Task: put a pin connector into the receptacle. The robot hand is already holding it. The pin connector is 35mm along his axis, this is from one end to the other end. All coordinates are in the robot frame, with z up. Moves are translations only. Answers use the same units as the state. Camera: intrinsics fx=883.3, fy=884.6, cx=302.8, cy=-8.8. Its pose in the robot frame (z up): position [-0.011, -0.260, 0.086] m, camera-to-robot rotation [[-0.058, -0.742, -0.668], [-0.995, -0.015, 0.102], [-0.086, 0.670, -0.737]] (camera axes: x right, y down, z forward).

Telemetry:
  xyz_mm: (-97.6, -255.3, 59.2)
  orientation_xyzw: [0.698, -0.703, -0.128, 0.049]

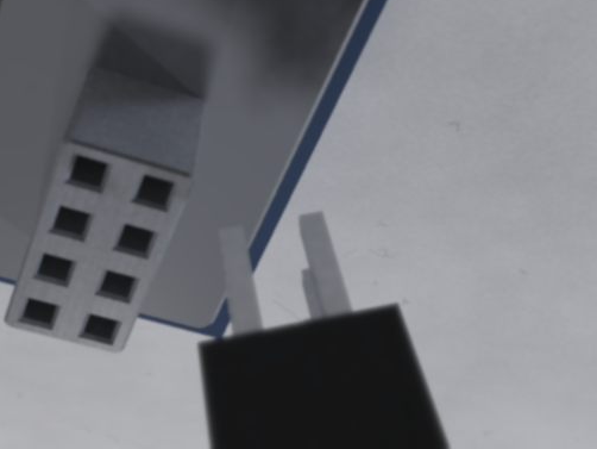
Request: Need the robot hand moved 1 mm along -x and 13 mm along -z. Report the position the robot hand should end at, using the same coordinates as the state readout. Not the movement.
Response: (-98.6, -255.3, 46.2)
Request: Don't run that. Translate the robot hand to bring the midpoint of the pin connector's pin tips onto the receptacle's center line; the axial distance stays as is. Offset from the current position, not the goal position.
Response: (-3.6, 22.6, 3.5)
